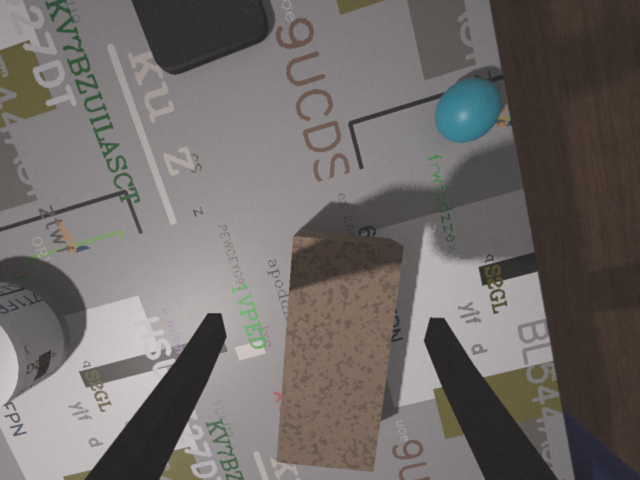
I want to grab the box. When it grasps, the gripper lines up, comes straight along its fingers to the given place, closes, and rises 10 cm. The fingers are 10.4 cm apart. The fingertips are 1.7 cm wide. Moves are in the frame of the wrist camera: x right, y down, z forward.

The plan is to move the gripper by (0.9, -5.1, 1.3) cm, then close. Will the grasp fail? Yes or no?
Yes

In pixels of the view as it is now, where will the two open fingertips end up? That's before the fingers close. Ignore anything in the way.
(248, 229) and (433, 231)

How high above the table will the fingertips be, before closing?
4.0 cm

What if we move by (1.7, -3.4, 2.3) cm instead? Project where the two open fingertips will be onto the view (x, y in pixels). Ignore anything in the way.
(266, 256) and (440, 259)

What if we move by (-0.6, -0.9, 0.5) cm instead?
(216, 306) and (411, 310)
